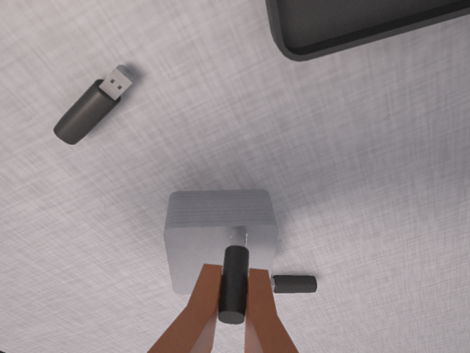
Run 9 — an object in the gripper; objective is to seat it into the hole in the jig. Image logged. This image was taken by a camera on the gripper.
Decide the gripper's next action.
Swing the object's back end 9 degrees right, pivoting on its tip. Shift the object 6.2 mm away from the camera. Then push it straight in.
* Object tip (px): (238, 233)
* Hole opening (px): (238, 239)
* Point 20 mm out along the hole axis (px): (241, 272)
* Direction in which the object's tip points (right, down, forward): [0.08, -0.65, 0.76]
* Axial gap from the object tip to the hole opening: 0.8 mm
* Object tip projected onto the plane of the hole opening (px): (238, 232)
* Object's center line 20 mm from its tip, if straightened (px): (242, 265)
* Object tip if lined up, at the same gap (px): (238, 241)
